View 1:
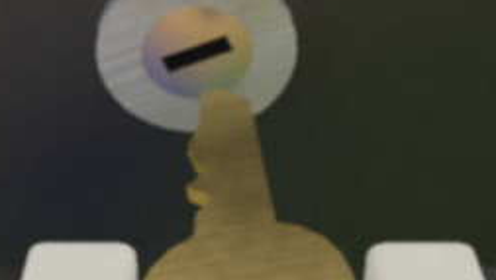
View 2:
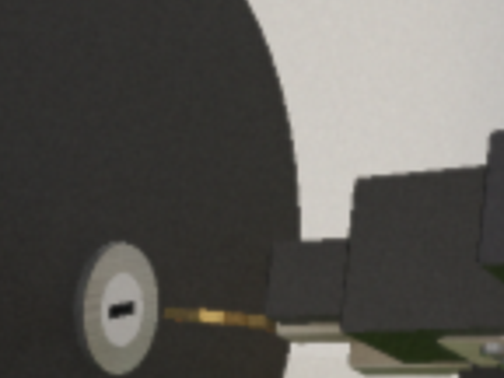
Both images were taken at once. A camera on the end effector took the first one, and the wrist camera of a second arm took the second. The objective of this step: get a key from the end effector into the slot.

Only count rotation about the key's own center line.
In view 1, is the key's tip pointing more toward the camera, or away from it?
away
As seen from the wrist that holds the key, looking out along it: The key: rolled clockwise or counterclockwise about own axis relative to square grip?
counterclockwise
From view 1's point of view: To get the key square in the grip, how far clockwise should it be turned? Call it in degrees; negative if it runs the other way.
9
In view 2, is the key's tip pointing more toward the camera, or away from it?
away
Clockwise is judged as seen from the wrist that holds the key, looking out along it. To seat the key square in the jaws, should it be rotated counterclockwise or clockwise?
clockwise
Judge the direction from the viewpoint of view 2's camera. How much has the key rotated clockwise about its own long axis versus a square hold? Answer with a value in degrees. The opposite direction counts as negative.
-9
